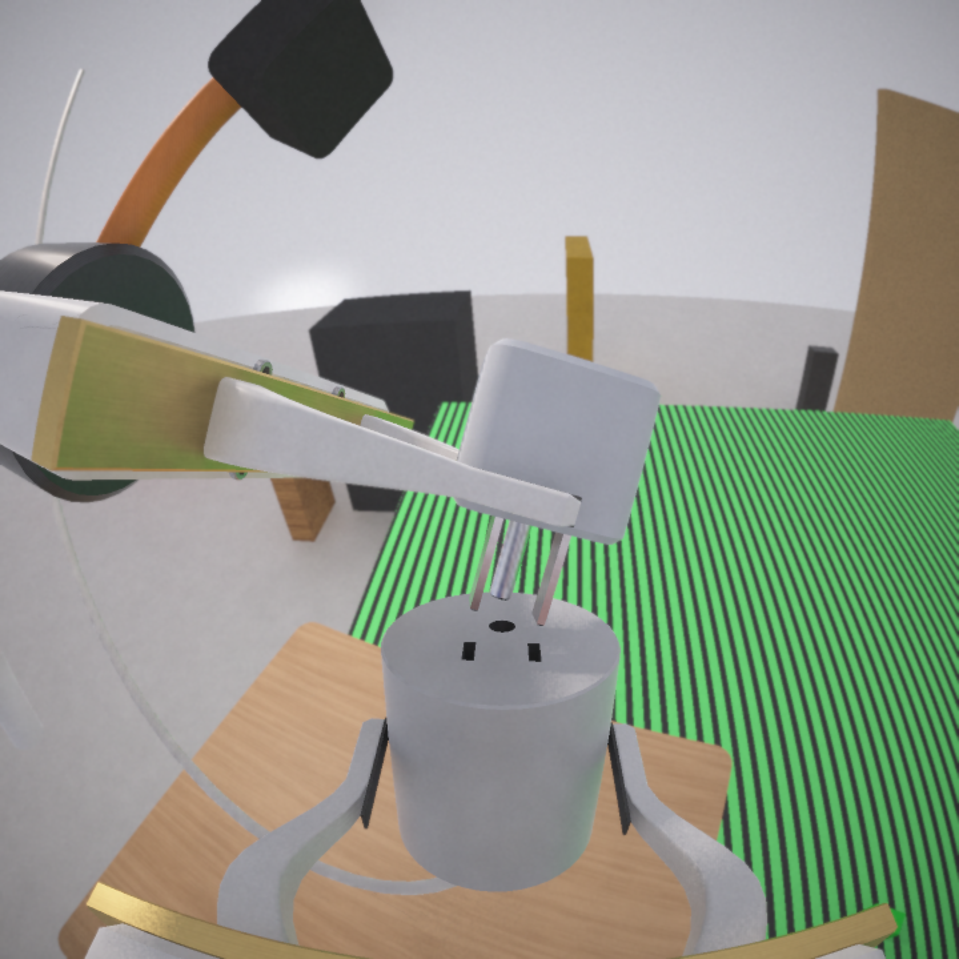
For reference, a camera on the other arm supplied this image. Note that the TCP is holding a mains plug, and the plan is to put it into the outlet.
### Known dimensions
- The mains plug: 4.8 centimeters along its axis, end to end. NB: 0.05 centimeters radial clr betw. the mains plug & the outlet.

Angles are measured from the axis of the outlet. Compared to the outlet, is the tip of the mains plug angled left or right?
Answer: Left.
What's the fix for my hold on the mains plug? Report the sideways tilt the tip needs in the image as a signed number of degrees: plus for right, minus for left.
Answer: 14°
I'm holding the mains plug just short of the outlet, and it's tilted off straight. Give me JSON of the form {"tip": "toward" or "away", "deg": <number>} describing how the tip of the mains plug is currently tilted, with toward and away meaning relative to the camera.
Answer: {"tip": "toward", "deg": 9}
